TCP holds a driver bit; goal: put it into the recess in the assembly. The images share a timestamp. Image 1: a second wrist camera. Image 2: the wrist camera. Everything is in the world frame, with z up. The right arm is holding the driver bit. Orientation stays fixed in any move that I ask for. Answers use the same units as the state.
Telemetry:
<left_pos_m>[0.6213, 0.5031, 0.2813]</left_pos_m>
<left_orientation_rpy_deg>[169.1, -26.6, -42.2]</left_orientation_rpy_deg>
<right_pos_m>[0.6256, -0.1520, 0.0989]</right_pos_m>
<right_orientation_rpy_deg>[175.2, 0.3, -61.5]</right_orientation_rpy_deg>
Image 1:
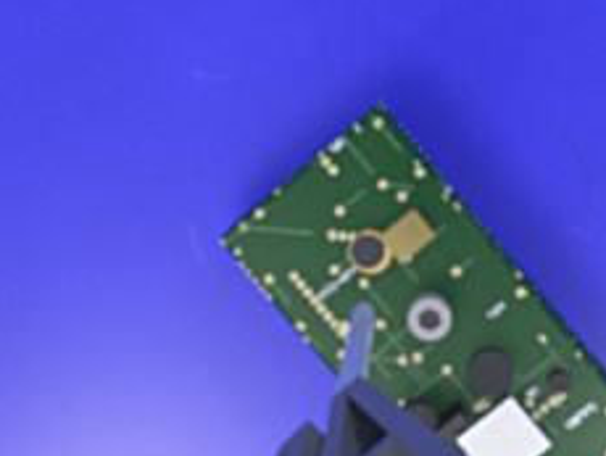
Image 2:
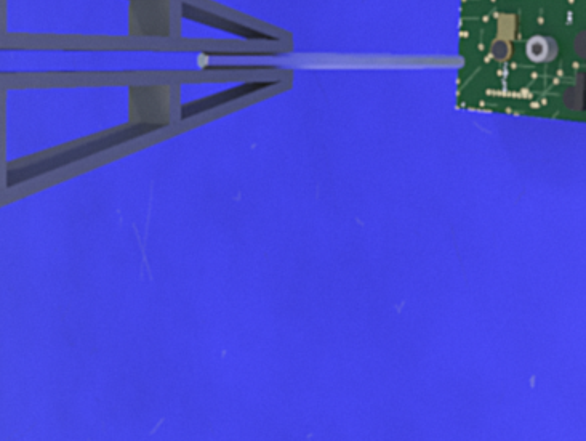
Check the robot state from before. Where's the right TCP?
[0.6256, -0.1520, 0.0989]
